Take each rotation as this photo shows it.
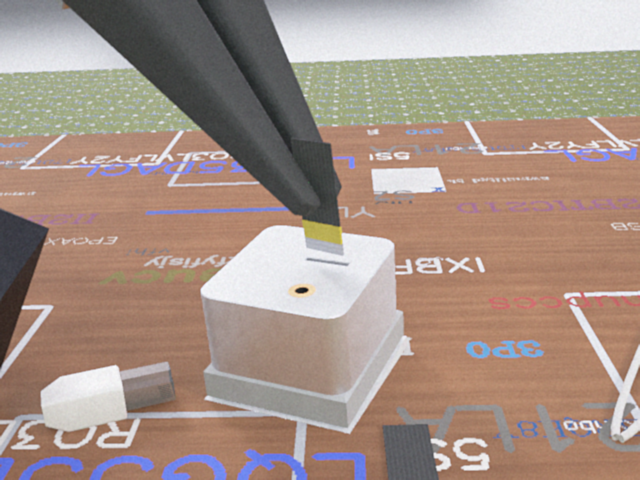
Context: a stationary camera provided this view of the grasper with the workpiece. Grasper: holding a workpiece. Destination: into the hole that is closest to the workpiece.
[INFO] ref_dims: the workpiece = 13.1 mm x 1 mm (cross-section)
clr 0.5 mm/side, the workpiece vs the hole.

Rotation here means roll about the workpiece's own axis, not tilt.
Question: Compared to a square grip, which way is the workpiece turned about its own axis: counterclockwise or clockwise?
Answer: counterclockwise
